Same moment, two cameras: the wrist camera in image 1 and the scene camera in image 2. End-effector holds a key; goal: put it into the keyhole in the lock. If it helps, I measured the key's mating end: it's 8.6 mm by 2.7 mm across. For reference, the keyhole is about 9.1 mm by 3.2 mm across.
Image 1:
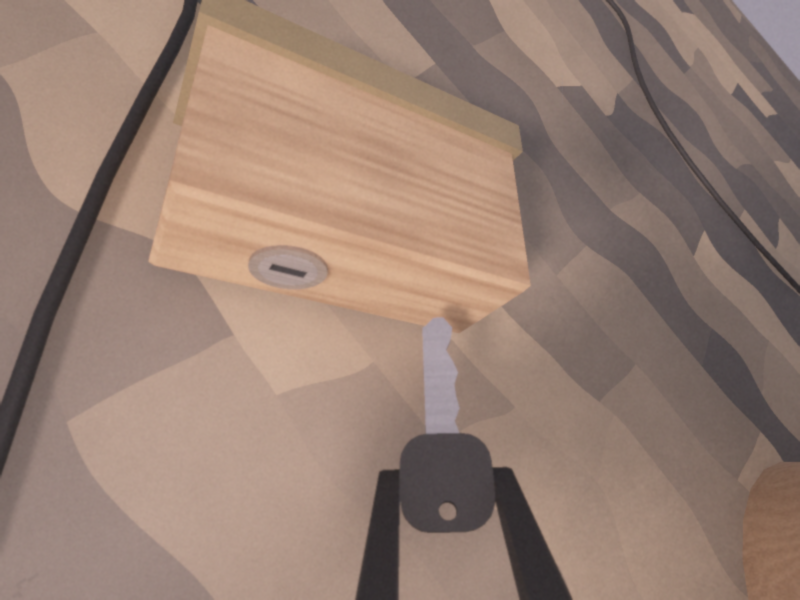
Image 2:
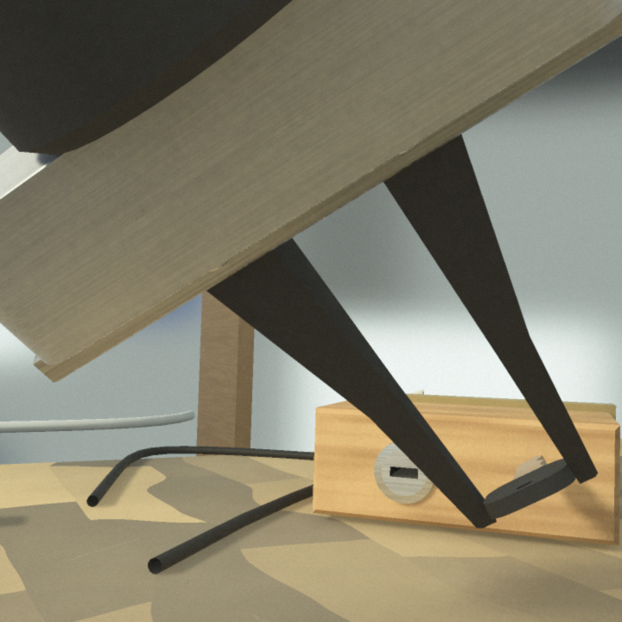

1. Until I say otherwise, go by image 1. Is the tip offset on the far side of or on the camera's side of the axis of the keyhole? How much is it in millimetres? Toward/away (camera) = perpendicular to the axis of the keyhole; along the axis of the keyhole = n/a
10 mm to the far side

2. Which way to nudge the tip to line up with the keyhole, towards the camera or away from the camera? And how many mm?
10 mm towards

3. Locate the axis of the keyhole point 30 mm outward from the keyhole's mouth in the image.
(276, 386)

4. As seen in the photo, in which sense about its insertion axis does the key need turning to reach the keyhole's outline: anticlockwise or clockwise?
clockwise

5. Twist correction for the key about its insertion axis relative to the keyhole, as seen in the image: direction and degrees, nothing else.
clockwise 30°

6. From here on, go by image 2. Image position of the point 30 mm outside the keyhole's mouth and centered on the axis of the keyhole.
(382, 489)

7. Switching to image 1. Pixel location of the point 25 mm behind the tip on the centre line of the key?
(442, 412)

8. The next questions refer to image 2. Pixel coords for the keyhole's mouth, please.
(403, 472)

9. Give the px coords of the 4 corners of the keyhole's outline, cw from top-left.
(389, 466), (418, 468), (418, 478), (389, 476)

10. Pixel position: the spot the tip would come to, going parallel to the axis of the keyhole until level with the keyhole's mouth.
(534, 459)

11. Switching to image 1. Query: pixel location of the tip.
(438, 319)

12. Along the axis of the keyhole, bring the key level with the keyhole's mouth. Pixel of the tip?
(436, 292)

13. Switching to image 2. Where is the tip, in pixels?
(533, 463)

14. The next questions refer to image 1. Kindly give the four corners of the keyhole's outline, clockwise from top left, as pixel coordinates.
(272, 263), (307, 272), (303, 277), (268, 269)

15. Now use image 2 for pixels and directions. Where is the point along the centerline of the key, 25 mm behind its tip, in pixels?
(531, 477)

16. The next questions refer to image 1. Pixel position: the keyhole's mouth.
(288, 270)

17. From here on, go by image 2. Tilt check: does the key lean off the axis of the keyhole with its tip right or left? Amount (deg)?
0°
